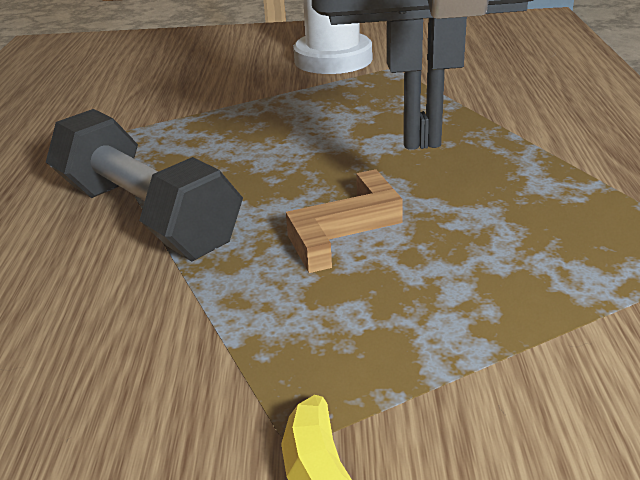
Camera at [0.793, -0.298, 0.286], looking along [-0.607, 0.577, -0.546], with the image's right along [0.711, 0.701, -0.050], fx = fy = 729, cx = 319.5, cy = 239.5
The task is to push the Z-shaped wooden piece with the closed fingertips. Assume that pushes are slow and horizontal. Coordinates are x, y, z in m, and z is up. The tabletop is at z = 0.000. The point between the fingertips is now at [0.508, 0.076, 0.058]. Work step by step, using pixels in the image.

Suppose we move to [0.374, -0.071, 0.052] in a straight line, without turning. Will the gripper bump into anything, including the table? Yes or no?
Path of the gripper's tip: [422, 144] to [140, 170]
Height above the table: 0.058 m to 0.052 m
After 0.139 m, a finger hits the dumbbell at [208, 166].
Answer: Yes
